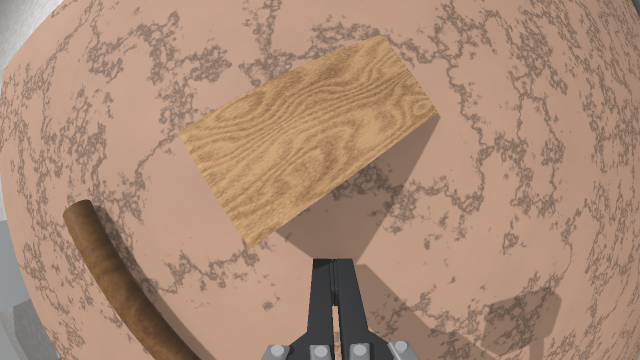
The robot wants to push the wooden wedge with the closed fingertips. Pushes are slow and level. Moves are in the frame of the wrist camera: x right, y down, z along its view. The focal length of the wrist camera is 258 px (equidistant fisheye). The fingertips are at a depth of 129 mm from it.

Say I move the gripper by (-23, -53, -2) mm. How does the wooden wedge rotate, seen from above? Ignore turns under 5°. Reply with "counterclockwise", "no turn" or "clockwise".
clockwise

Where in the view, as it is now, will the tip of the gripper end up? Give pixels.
(287, 164)

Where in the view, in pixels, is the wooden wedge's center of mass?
(300, 137)
